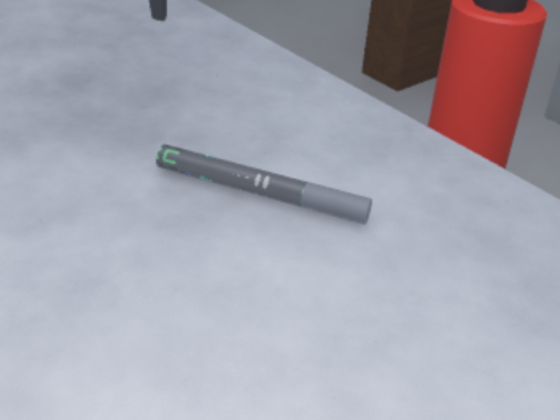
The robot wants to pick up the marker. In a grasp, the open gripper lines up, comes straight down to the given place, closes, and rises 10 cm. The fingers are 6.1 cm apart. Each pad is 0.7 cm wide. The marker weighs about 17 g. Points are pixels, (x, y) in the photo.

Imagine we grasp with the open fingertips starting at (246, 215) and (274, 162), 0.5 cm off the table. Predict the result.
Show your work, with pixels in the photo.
Way in: clear.
The fingers overlap it by 1.2 cm from their tips.
Width at the pads: 1.6 cm
Once gripped, the pads press on it head-on.
Weight: about 17 g
Center of mass: (260, 182), 0.1 cm horizontally from the middle of where it's gripped
The pads can hold that.
Answer: It's held firmly, and lifts cleanly.
